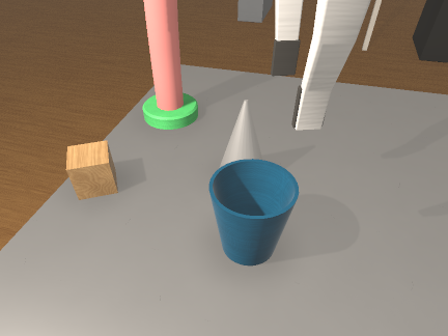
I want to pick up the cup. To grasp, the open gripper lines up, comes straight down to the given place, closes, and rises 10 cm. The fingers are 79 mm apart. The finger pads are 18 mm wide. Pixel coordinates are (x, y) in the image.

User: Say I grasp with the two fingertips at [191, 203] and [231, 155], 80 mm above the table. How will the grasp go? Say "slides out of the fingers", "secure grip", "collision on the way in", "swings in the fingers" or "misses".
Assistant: slides out of the fingers
